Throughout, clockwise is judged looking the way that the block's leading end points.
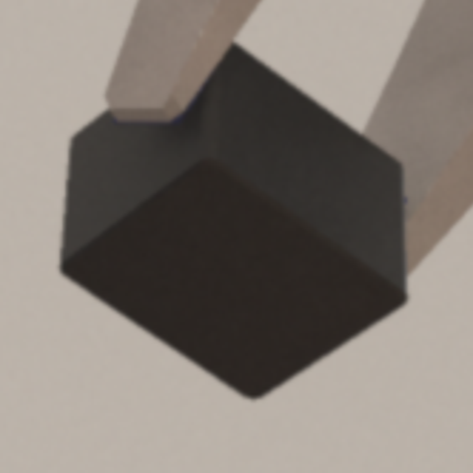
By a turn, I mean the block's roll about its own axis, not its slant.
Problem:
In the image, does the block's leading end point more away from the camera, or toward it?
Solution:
toward
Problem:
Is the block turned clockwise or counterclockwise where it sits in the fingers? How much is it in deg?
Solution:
clockwise, 18 degrees
